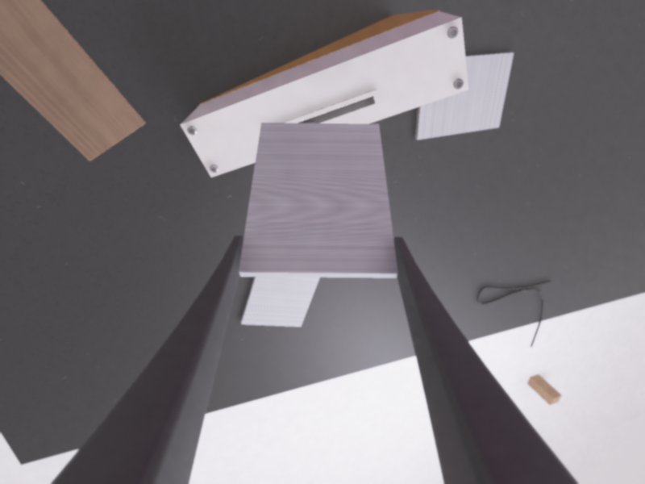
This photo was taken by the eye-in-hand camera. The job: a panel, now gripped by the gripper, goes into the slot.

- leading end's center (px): [320, 126]
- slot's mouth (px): [321, 118]
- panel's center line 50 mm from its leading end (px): [319, 191]
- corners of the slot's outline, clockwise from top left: [269, 132], [373, 95], [375, 103], [272, 139]
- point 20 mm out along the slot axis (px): [321, 129]
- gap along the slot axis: 1.86 cm
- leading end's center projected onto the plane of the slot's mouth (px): [320, 116]
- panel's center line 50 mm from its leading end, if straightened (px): [319, 161]

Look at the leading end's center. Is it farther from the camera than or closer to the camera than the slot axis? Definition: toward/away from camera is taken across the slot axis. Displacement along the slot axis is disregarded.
closer

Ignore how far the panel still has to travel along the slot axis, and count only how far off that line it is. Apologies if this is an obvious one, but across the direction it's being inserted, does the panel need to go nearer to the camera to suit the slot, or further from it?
further

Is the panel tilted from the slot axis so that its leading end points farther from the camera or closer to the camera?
closer

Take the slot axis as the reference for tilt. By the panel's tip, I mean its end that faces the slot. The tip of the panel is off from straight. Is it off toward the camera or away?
toward

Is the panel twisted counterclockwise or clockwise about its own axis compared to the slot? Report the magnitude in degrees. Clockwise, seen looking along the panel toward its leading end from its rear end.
clockwise, 20 degrees
